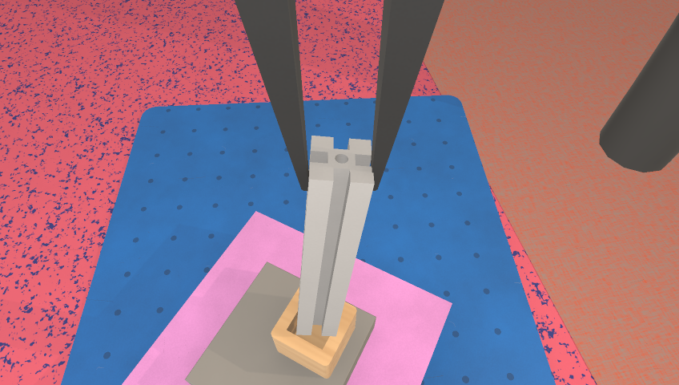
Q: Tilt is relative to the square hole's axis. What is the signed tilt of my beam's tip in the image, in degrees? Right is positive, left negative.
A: -7°
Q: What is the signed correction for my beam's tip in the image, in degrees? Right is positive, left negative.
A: 7°
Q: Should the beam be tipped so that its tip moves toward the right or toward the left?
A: Its tip should move toward the right.
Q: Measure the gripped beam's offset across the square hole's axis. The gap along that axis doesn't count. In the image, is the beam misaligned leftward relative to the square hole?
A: No
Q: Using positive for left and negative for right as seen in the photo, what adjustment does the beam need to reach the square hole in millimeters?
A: +1.5 mm
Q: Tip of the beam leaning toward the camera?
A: Yes
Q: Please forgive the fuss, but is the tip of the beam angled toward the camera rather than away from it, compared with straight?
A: Yes
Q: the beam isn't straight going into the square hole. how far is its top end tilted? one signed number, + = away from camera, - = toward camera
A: +4°
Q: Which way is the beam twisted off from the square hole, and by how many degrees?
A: Counterclockwise, 28°
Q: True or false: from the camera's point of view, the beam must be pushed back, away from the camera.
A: False
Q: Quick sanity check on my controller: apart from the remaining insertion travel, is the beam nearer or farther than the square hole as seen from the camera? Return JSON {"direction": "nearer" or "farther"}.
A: {"direction": "farther"}
